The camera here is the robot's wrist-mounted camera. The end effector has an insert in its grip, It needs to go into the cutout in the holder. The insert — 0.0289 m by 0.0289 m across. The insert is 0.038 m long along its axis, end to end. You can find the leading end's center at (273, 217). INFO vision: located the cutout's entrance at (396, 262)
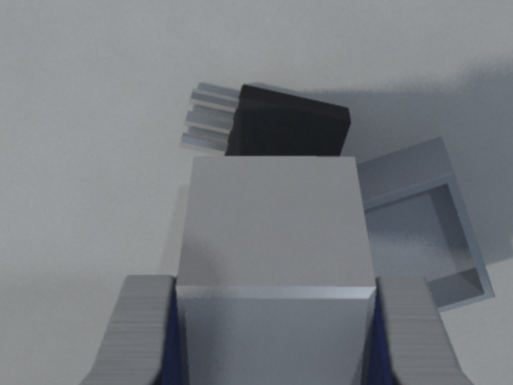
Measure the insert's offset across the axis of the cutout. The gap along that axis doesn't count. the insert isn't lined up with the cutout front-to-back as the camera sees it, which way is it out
forward, toward the camera
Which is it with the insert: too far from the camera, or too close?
Too close to the camera, 19 mm.
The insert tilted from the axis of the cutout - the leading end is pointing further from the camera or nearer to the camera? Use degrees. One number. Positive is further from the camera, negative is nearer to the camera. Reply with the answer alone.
-2
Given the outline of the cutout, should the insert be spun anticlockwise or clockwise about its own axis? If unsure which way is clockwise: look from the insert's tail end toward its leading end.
anticlockwise
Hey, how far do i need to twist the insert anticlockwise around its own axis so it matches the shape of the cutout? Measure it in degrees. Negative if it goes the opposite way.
+22
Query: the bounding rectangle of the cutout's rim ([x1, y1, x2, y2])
[304, 183, 484, 333]
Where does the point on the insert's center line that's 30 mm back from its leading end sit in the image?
(274, 327)
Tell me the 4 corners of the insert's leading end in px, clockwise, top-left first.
(201, 158), (347, 158), (339, 272), (206, 271)
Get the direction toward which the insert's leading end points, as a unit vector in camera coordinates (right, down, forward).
[0.01, -0.55, 0.83]
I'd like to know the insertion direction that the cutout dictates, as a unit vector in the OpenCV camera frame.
[0.01, -0.53, 0.85]
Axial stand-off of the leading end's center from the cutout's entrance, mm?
7 mm
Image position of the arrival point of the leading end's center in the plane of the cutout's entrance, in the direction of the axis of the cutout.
(273, 198)
